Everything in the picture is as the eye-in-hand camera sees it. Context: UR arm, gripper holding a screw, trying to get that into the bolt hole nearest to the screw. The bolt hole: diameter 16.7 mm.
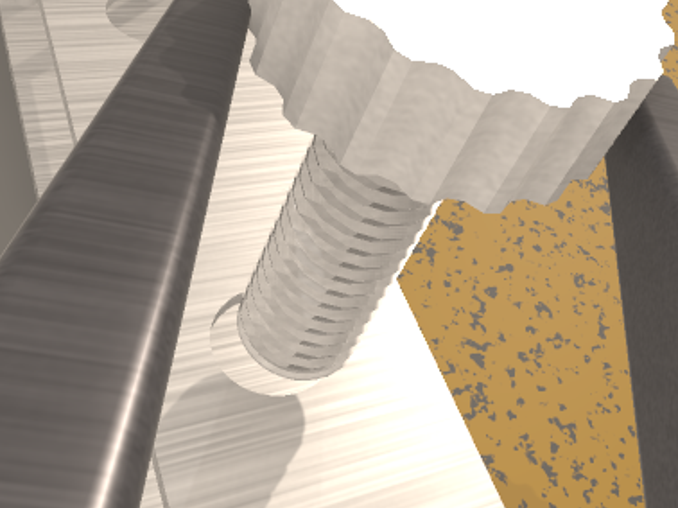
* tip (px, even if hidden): (296, 326)
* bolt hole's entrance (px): (274, 338)
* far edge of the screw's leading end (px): (311, 281)
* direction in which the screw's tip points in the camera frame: [-0.38, 0.72, 0.58]
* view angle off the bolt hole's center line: 36.8°
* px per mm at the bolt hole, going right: 7.6
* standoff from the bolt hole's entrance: 6.8 mm
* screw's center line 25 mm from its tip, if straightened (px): (343, 191)
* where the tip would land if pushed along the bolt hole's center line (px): (285, 358)
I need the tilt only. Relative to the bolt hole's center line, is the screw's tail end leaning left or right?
right
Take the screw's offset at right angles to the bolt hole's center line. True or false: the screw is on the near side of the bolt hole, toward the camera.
True
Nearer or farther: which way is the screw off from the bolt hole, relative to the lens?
Nearer
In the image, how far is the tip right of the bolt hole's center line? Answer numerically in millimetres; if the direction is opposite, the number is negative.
2.2
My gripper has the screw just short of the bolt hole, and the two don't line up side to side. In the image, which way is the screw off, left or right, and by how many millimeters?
Right, 2.2 mm
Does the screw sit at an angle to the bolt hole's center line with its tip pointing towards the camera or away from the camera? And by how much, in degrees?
2.2° away
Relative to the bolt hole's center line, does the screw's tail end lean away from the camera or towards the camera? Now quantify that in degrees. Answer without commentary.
2.2° towards
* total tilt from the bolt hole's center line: 5.2°
